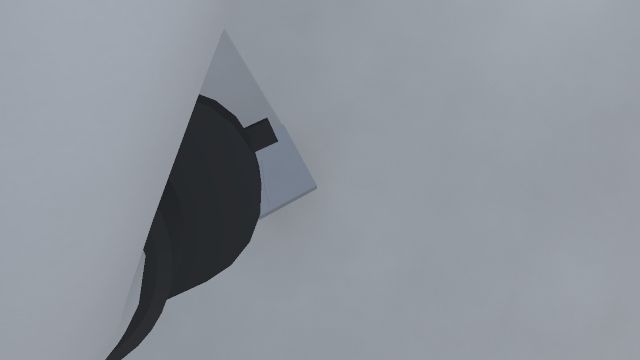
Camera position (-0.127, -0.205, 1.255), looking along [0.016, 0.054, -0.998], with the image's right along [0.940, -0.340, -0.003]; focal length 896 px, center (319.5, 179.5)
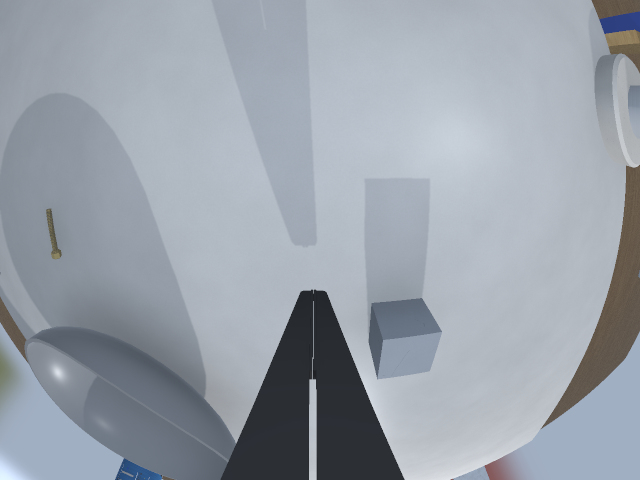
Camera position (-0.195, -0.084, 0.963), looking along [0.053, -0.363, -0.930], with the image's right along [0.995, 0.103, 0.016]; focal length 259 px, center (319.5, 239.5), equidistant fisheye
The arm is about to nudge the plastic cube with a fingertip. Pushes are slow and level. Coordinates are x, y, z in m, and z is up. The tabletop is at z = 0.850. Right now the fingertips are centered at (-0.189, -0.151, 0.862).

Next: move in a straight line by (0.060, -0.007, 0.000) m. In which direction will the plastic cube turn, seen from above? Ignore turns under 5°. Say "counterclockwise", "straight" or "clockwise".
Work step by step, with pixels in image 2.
The push goes from (313, 295) to (426, 312).
In image 2, it goes mostly right.
The center of mass is at (401, 338). Projected to the push's height, it's at (399, 334).
The push's line passes above the center of mass.
Pushing right, above the center of mass, turns it clockwise.
Answer: clockwise
